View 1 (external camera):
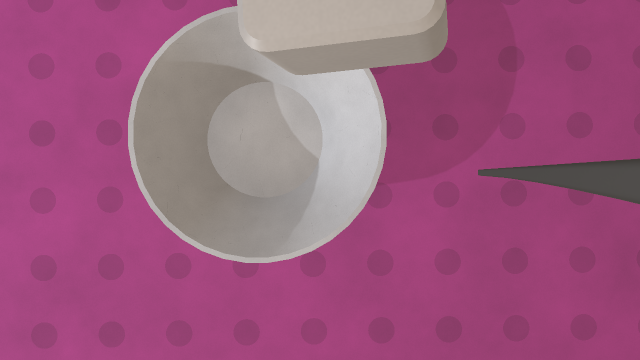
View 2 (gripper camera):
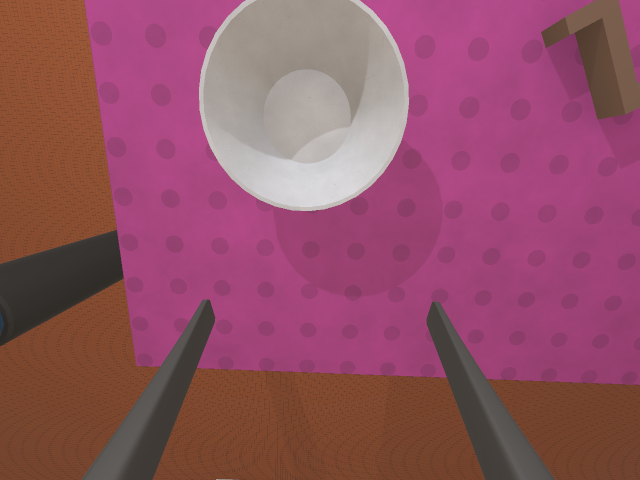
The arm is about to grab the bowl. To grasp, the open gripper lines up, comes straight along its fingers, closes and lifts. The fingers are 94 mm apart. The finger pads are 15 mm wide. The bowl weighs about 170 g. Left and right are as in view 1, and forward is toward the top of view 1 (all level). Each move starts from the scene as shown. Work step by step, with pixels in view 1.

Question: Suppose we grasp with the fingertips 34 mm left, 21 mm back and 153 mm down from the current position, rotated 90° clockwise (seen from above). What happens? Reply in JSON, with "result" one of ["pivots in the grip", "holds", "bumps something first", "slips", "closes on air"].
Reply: Open fingertips: (298, 140) and (435, 134)
Their height above the table: 33 mm
Way in: clear.
The fingers overlap it by 24 mm from their tips.
Width at the pads: 19 mm
Once gripped, the pads press on it about 20° from head-on.
Weight: about 170 g
Center of mass: (262, 137)
That's more twist than the pads can resist.
Answer: {"result": "pivots in the grip"}

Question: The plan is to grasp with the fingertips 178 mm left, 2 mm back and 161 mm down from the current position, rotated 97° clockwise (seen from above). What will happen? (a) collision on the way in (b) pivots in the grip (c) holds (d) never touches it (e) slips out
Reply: Open fingertips: (93, 107) and (227, 117)
Their height above the table: 26 mm
Way in: clear.
The fingers overlap it by 32 mm from their tips.
Width at the pads: 26 mm
Once gripped, the pads press on it about 20° from head-on.
Weight: about 170 g
Center of mass: (262, 137)
That's more twist than the pads can resist.
Answer: b
